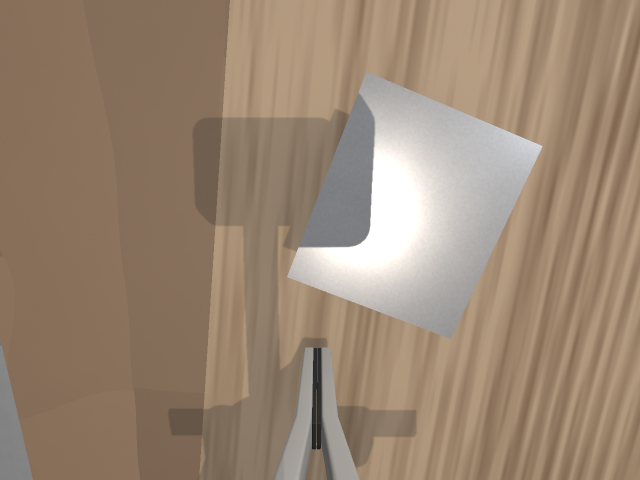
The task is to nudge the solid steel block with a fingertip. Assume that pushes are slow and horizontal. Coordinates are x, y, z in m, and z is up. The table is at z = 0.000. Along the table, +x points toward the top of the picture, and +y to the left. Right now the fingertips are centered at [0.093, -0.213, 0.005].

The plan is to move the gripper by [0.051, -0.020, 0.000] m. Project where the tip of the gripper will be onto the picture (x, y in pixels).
[364, 251]

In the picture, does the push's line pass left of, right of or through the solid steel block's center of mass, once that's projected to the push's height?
Through it

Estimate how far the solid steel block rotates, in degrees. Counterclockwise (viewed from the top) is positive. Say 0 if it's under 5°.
0

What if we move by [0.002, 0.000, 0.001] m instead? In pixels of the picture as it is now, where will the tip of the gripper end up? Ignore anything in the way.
[318, 358]

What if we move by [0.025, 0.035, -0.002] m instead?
[237, 306]

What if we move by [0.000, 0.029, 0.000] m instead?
[253, 361]

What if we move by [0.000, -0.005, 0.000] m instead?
[328, 361]
